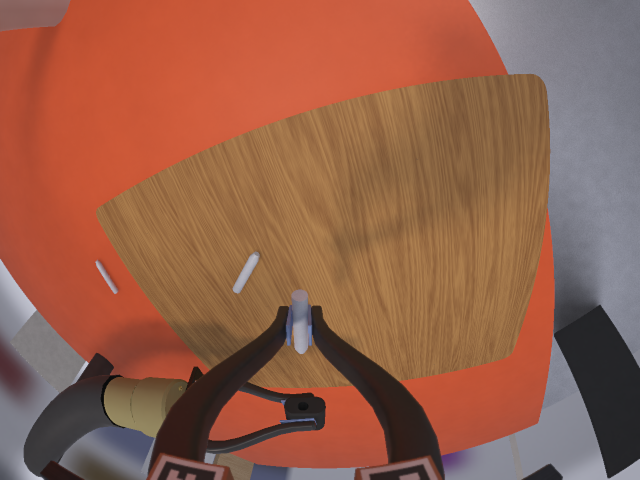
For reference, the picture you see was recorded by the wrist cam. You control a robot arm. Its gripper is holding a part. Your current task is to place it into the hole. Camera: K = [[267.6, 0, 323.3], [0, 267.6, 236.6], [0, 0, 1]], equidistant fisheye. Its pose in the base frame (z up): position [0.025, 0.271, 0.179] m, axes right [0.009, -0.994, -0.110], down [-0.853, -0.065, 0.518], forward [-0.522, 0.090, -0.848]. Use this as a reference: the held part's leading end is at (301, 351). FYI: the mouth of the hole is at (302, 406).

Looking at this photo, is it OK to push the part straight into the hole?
Not yet. Swing the part's back end 7.6 degrees away from the viewer, pivoting on its leading end. Shift the part 2 mm to the left and 6 mm toward the viewer. Then push it straight in.
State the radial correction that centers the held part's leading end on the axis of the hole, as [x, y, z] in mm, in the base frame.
[0.6, 0.3, 5.8]
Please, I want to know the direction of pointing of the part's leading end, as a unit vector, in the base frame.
[-1.00, 0.04, -0.02]
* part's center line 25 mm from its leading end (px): (300, 328)
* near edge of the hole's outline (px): (303, 410)
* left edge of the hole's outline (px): (297, 406)
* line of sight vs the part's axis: 32.6 degrees
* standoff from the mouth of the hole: 68 mm
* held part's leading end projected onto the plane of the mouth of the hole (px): (304, 400)
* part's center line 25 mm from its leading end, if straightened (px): (300, 324)
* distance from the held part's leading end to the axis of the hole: 6 mm
